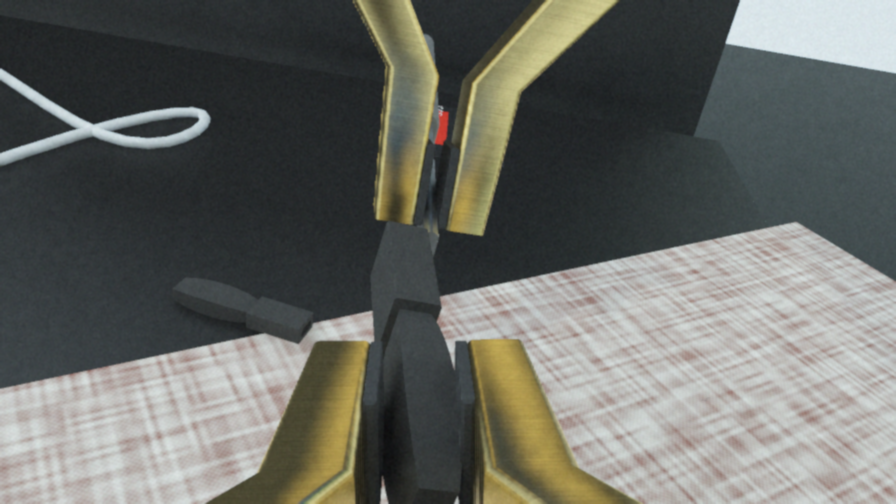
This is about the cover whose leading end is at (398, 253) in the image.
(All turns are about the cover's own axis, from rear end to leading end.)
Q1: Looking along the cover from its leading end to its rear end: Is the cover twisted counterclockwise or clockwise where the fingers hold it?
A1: counterclockwise
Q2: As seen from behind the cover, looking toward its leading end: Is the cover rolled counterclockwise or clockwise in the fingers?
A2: clockwise
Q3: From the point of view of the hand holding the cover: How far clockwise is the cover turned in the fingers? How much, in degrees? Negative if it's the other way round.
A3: 16
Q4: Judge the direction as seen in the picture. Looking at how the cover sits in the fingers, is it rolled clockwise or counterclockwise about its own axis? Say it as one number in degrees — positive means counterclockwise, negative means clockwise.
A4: -16
